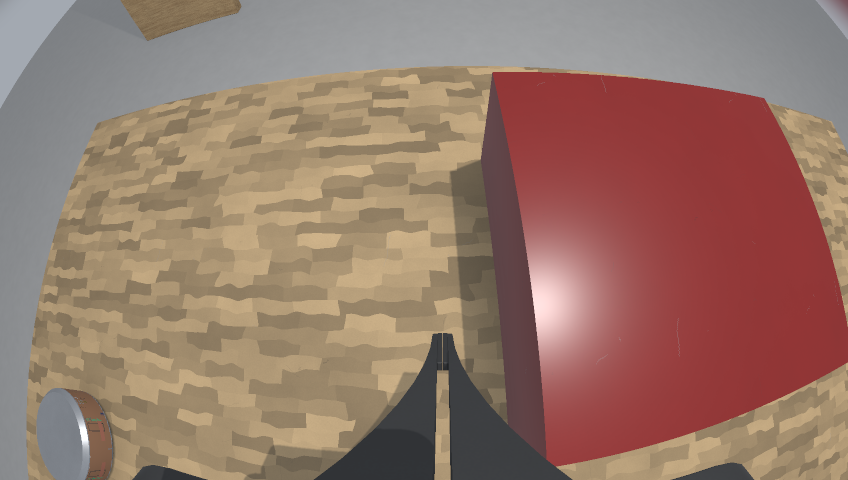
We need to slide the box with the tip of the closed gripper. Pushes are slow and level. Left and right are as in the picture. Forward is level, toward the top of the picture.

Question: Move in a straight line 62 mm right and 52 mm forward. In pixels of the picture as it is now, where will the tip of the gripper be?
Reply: [565, 227]

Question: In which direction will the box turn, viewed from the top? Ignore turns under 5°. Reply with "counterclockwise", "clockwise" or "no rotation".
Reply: clockwise

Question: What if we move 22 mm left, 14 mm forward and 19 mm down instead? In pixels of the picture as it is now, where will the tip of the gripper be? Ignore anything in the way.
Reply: [399, 313]

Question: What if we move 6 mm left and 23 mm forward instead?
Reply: [429, 286]

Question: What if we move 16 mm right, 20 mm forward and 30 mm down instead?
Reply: [472, 305]

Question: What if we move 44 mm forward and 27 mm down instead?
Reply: [441, 262]

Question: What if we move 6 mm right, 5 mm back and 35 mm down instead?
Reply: [453, 354]

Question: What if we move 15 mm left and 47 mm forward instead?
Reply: [409, 239]

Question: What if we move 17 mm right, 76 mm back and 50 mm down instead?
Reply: [473, 477]

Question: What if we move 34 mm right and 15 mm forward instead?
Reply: [517, 301]
